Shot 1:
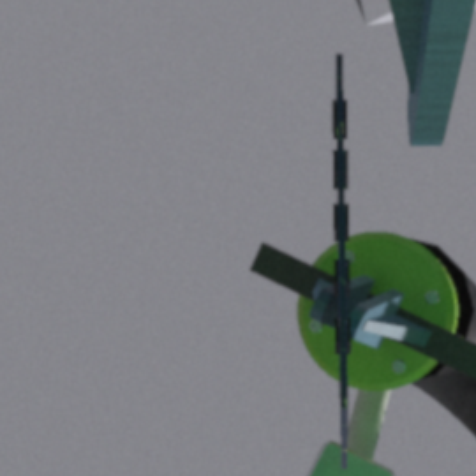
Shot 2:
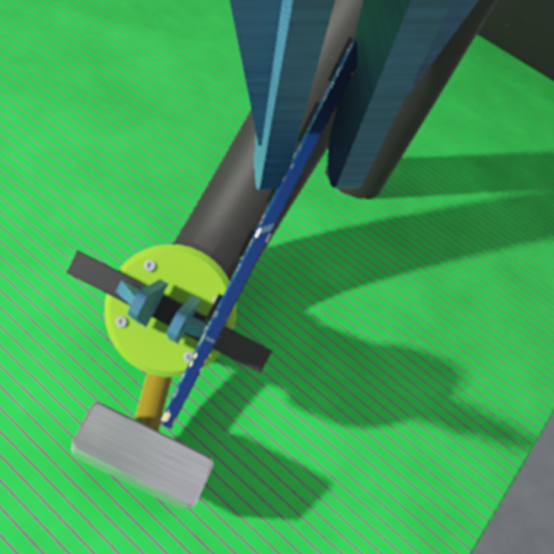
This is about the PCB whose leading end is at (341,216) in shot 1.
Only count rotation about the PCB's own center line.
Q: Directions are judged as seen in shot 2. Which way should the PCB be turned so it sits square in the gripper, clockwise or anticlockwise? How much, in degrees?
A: anticlockwise, 28 degrees
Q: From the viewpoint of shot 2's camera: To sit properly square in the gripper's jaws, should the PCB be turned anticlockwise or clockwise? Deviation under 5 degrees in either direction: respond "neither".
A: anticlockwise
